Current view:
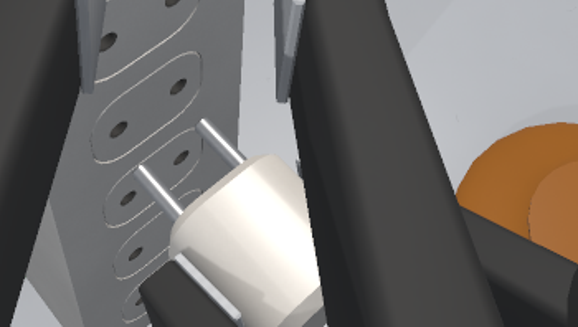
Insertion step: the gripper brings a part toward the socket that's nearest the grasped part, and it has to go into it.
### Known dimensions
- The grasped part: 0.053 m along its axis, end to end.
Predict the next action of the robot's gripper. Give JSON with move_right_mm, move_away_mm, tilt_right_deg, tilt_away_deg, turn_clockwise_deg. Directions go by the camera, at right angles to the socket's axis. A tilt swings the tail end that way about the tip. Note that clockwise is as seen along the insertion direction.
{"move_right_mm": 2.5, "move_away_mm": 4.4, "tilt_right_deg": 0, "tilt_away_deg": 0, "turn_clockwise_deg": 0}

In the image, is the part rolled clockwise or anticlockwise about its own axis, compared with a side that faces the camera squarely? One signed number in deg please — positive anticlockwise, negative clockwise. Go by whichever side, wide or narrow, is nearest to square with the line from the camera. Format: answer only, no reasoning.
-18
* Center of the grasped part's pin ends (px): (170, 145)
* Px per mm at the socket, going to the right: 4.0
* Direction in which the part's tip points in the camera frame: [-0.66, -0.57, 0.49]
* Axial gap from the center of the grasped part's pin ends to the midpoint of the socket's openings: 13.3 mm
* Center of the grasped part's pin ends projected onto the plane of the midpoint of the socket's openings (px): (136, 109)
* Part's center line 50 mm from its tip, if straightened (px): (315, 304)
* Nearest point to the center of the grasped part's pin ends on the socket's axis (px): (182, 143)
